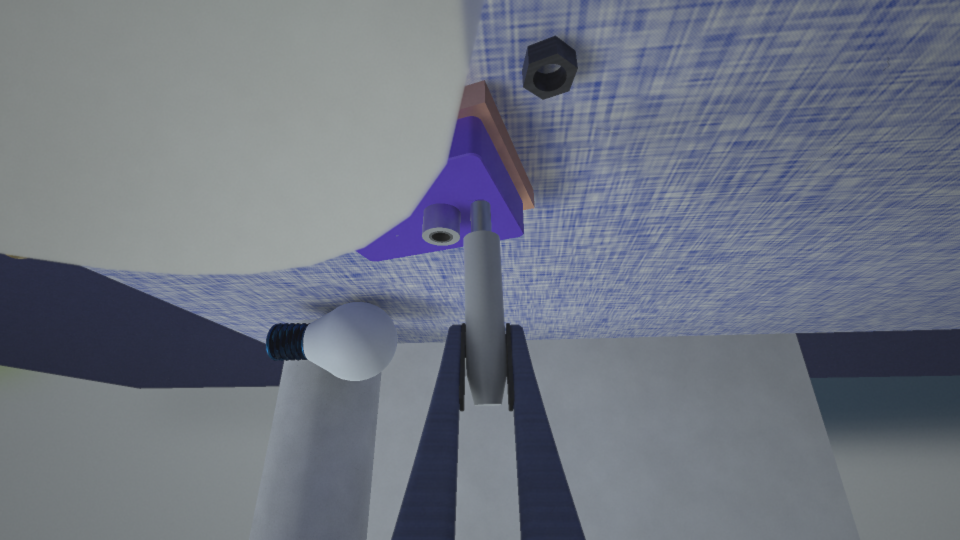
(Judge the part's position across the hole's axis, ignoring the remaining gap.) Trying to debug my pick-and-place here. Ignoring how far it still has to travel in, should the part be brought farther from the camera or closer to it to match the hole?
Farther
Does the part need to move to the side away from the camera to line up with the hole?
Yes
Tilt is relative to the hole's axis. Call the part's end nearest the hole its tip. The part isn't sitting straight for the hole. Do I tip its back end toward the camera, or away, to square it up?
Toward
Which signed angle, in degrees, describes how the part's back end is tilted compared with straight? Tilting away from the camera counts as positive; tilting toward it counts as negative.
+2°
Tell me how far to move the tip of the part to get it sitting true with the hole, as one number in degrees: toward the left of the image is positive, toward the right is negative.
-2°
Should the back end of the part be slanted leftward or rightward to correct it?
It should be slanted leftward.
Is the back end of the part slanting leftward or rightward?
It slants rightward.
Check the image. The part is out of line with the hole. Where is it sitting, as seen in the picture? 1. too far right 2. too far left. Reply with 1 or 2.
1
